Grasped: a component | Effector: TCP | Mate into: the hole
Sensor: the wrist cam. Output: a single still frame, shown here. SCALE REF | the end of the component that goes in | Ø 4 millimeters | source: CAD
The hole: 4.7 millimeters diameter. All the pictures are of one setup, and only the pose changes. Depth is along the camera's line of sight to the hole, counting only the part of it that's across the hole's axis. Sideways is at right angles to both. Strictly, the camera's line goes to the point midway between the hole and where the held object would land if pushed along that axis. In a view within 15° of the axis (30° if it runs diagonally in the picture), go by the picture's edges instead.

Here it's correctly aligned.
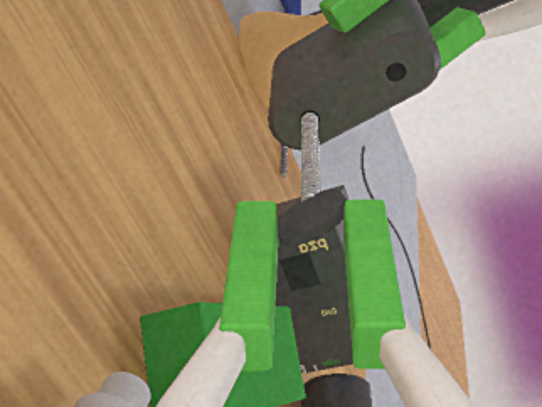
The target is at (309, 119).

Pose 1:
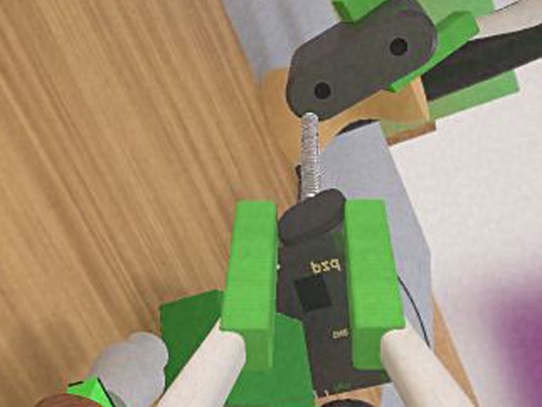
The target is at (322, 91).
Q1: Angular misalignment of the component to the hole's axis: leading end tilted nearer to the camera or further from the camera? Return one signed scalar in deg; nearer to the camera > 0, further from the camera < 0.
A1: 9
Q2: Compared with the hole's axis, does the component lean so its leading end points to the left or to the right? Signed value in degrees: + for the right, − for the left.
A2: -2
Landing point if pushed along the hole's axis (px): (311, 90)

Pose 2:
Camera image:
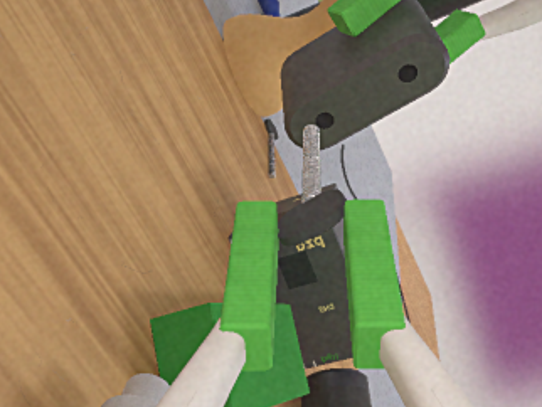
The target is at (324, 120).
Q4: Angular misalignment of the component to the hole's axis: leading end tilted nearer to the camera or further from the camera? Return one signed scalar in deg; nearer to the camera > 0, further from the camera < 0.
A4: -5
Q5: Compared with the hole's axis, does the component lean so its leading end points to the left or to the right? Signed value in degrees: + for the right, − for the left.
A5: 3
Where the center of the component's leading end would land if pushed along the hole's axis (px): (309, 121)

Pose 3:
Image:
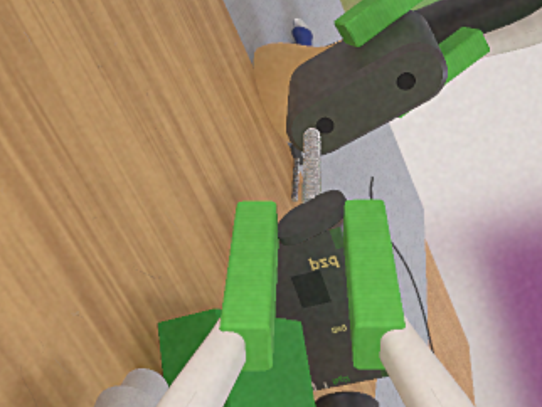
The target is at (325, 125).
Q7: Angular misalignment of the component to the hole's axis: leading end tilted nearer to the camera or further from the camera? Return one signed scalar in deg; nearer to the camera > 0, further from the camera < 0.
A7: -2
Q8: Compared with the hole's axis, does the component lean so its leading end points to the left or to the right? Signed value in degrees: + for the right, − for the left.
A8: 0
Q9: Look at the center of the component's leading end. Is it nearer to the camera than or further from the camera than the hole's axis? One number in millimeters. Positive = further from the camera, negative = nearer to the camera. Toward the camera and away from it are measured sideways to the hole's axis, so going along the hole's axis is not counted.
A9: -2.0
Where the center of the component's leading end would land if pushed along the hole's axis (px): (312, 118)

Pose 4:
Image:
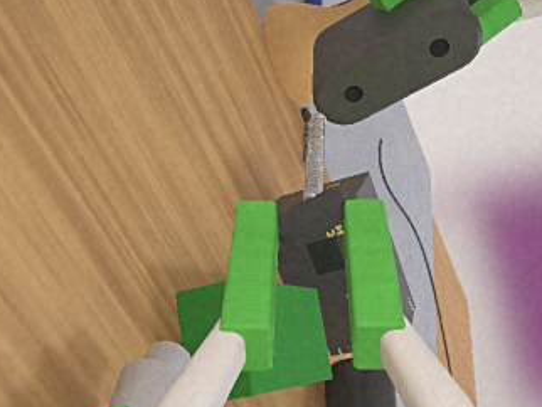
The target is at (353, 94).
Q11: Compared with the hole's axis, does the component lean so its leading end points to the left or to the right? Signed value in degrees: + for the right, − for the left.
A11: 2
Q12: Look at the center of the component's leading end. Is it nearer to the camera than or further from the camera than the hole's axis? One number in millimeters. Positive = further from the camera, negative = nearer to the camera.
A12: 1.9
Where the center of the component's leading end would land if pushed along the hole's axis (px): (318, 103)

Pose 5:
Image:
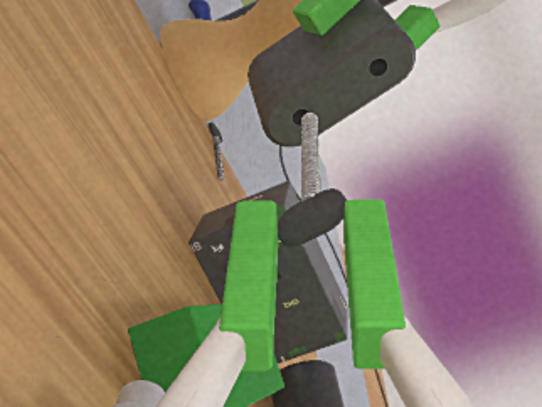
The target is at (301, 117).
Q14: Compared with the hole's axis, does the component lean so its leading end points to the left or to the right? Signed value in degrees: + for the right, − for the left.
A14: 10
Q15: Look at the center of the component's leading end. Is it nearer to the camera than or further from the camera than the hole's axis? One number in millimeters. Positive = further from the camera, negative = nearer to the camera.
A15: -5.0
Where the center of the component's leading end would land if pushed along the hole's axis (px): (300, 98)

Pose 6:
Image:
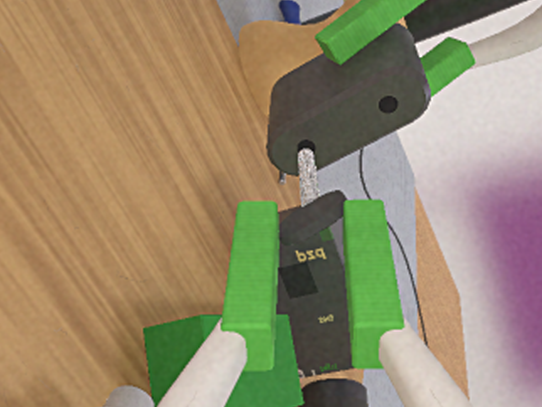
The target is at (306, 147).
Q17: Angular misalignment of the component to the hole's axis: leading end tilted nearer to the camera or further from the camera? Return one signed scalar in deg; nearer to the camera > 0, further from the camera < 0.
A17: -14
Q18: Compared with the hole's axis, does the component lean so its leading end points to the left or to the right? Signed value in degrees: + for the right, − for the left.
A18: -2
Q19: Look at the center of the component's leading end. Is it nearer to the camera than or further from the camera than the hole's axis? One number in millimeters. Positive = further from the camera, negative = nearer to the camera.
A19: -0.1
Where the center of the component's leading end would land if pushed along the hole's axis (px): (305, 147)
